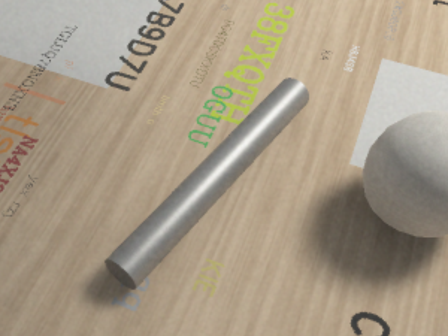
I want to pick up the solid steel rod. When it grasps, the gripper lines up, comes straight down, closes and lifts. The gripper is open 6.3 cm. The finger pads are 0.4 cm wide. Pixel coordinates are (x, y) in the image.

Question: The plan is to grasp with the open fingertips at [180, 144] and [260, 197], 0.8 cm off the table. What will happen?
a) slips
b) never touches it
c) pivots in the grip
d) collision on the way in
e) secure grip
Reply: e
